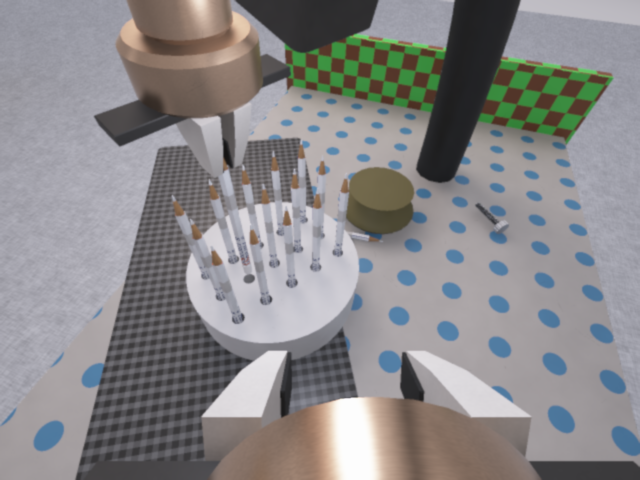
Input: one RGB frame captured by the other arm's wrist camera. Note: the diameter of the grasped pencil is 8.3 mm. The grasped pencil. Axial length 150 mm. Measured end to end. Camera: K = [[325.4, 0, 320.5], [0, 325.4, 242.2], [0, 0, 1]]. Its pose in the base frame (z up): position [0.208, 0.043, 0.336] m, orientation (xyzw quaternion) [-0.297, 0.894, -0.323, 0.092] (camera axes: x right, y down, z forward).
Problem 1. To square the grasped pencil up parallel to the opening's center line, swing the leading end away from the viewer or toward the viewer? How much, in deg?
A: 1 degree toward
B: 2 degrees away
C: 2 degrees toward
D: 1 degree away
C

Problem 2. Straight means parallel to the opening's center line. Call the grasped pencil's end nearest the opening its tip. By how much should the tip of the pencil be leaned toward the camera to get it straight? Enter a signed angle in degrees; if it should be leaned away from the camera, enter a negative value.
2°

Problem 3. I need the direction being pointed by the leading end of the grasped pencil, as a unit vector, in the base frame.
[0.04, -0.02, -1.00]

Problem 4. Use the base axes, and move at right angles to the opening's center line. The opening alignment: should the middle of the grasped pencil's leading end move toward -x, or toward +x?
+x

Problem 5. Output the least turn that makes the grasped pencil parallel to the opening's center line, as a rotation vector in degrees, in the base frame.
[1, 2, 0]

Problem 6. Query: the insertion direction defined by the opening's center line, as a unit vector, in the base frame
[0.00, 0.00, -1.00]
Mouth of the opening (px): [249, 278]
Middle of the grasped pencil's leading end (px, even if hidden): [248, 271]
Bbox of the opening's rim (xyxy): [243, 273, 255, 283]
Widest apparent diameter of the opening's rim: 12 px
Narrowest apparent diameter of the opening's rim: 10 px
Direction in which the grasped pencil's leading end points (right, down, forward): [-0.04, 0.60, 0.80]
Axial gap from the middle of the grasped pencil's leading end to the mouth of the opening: 17 mm
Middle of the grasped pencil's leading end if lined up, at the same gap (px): [246, 269]
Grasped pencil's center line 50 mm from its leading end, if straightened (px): [240, 238]
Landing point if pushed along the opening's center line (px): [250, 280]
